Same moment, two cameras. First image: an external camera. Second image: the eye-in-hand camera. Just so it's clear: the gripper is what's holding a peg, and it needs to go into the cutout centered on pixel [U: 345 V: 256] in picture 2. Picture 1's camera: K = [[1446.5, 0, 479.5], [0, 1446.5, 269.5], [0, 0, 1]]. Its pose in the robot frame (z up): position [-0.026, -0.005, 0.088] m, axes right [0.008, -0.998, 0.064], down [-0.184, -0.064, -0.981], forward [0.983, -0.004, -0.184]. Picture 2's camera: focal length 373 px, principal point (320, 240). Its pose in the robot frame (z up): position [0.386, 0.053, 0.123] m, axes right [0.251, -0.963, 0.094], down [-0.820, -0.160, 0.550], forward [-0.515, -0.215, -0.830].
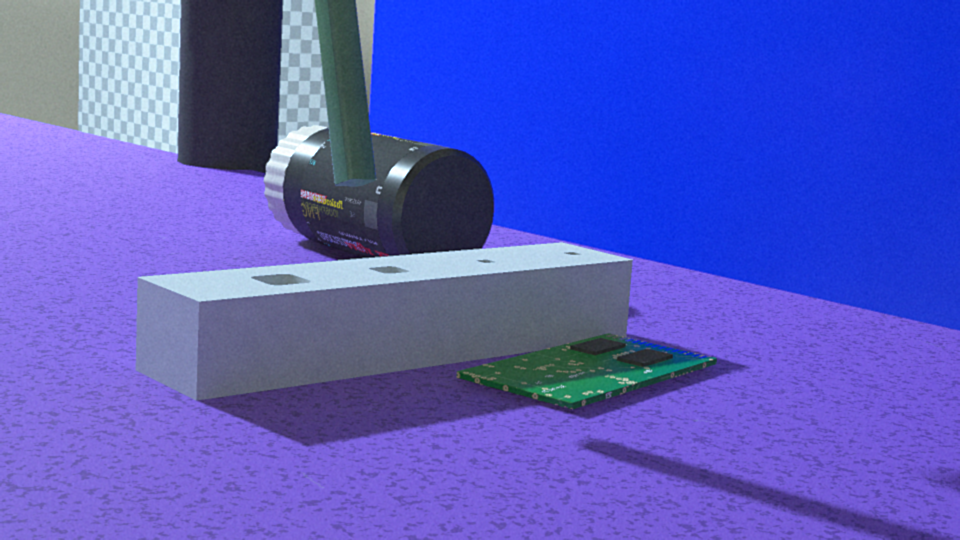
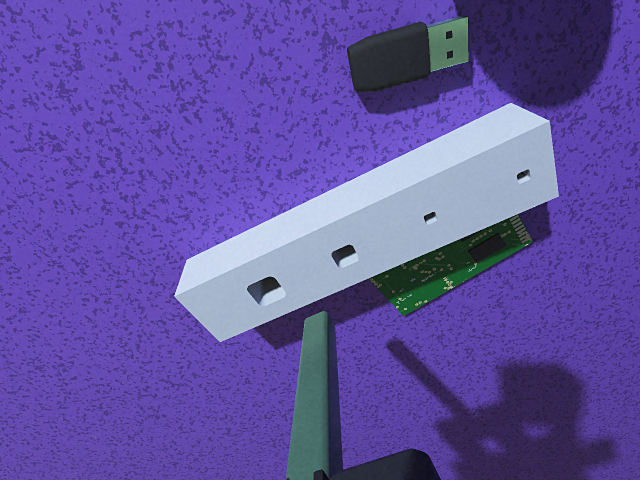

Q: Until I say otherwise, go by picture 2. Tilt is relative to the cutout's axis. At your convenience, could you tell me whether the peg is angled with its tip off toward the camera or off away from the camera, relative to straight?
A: Away
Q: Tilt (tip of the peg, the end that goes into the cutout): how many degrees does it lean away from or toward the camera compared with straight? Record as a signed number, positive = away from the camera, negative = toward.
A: 20°
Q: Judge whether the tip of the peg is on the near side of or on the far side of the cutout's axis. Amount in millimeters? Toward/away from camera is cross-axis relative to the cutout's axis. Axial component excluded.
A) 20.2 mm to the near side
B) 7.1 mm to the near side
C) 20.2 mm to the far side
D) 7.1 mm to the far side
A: D
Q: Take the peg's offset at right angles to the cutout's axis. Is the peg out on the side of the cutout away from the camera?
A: Yes
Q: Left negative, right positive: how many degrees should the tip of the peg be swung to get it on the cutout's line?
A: -3°
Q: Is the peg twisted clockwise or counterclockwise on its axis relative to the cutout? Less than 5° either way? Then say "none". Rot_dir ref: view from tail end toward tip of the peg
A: none
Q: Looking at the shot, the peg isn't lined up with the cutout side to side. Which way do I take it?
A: Right
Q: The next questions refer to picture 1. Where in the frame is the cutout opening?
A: (389, 269)
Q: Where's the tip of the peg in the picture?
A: (355, 182)
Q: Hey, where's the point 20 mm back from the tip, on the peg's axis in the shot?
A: (346, 98)
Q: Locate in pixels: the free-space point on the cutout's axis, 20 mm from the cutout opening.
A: (393, 188)
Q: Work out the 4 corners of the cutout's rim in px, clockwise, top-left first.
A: (366, 268), (392, 265), (412, 271), (385, 274)
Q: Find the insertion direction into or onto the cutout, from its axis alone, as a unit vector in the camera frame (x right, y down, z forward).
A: [-0.06, 0.98, 0.18]
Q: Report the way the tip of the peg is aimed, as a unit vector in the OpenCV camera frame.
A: [0.12, 0.99, -0.12]
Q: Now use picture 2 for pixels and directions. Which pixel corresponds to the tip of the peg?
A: (320, 325)
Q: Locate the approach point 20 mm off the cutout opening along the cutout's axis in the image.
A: (355, 296)
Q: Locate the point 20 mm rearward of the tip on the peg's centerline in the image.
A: (318, 362)
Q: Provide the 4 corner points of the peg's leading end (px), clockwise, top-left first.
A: (302, 319), (326, 309), (337, 330), (314, 340)
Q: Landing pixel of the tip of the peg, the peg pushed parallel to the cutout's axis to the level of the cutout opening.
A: (314, 278)
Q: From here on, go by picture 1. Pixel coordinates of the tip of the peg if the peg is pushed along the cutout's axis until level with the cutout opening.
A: (351, 276)
